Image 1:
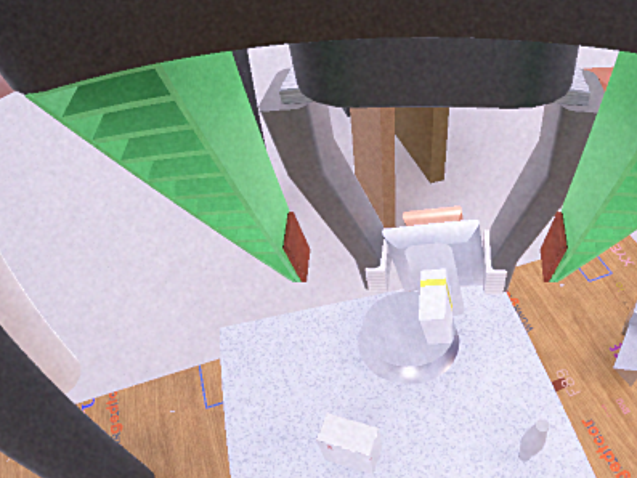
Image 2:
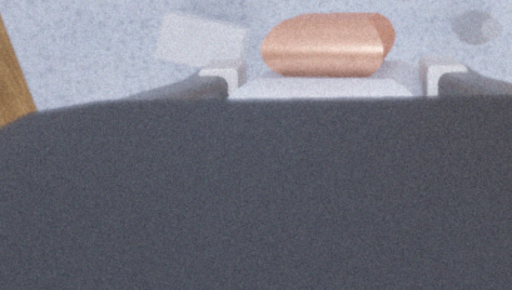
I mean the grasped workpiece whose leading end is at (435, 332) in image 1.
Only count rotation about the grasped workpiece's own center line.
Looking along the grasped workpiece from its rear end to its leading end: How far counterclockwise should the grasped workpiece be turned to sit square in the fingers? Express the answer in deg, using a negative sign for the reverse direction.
10
